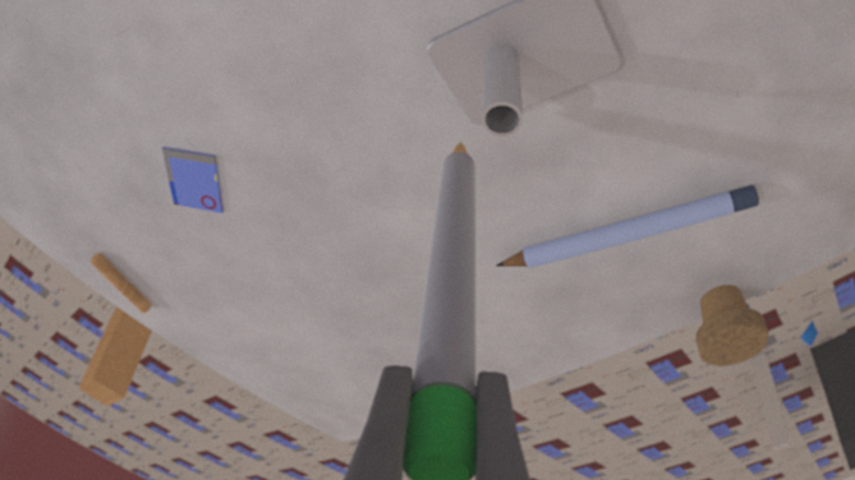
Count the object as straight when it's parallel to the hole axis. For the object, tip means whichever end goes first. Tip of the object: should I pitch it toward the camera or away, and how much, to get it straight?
Toward, 17°
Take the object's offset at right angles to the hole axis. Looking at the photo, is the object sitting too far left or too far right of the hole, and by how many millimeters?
Too far left, 14.2 mm
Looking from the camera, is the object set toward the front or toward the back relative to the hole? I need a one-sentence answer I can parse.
It is set toward the back.
